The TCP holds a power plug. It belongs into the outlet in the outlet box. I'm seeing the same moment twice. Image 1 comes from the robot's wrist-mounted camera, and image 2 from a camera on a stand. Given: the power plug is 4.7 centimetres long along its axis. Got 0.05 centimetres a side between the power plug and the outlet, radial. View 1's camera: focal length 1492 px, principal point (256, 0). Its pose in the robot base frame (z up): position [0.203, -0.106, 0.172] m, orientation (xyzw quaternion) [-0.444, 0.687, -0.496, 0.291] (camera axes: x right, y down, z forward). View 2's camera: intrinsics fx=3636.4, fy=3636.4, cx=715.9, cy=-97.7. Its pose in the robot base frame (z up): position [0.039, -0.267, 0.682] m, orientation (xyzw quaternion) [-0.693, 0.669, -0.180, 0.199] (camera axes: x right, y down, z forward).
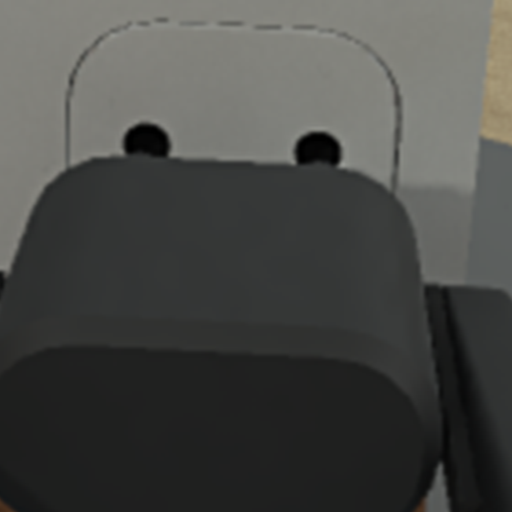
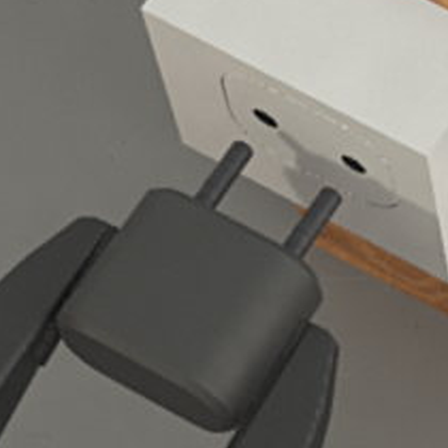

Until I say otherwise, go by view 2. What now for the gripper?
It's lined up and straight, so push it straight in.
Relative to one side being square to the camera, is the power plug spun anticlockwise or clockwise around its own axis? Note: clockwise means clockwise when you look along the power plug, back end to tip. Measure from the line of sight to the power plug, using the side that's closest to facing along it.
anticlockwise
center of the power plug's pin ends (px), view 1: (229, 173)
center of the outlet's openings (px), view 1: (232, 149)
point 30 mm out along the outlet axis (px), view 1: (218, 289)
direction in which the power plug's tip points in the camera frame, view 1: [0.03, -0.34, 0.94]
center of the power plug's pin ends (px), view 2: (289, 169)
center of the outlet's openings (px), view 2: (309, 141)
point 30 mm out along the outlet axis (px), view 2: (216, 273)
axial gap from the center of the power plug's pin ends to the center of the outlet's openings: 6.6 mm
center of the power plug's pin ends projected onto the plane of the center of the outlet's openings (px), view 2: (309, 140)
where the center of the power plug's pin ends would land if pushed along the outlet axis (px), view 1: (232, 146)
